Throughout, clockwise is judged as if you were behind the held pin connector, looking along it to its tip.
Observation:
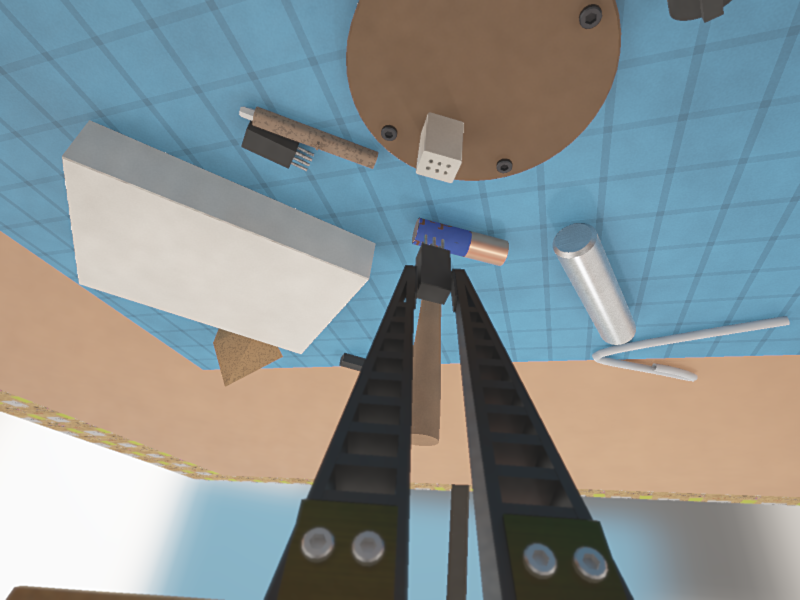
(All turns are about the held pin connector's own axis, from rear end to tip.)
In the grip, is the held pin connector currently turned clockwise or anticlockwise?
Clockwise
